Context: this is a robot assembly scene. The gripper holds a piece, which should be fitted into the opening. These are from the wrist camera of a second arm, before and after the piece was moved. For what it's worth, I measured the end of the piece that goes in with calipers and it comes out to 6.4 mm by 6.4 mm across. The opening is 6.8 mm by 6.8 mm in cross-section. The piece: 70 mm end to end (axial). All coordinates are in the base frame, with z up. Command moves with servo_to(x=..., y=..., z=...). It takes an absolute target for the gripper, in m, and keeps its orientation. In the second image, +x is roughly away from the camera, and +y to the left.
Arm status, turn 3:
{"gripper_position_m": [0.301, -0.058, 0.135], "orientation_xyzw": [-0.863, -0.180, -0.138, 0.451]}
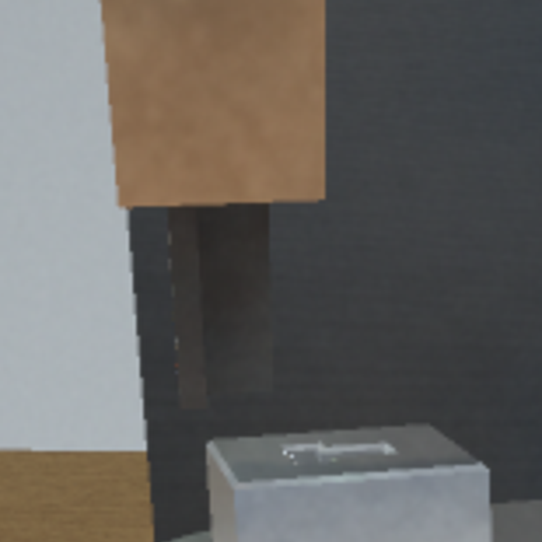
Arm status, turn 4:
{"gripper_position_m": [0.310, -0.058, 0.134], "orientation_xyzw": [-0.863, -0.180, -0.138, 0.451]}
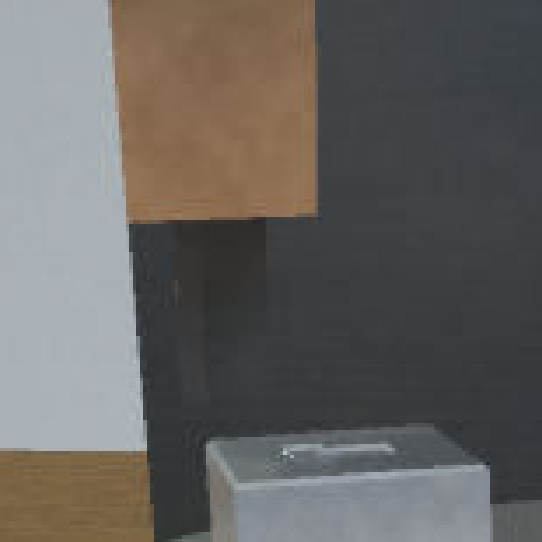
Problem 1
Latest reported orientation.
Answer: [-0.863, -0.180, -0.138, 0.451]
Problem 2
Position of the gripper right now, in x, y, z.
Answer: [0.310, -0.058, 0.134]
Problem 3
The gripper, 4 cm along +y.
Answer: servo_to(x=0.310, y=-0.018, z=0.134)
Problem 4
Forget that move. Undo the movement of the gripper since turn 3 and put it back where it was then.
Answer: servo_to(x=0.301, y=-0.058, z=0.135)
